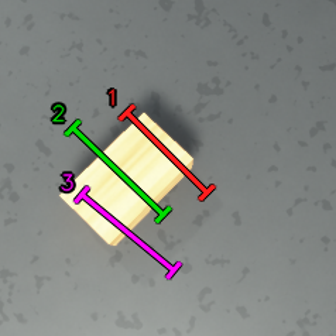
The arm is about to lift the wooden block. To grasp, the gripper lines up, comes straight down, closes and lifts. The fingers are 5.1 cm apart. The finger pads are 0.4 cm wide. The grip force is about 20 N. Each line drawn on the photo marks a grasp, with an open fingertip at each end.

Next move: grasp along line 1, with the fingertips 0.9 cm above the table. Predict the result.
It's held firmly, and lifts cleanly.
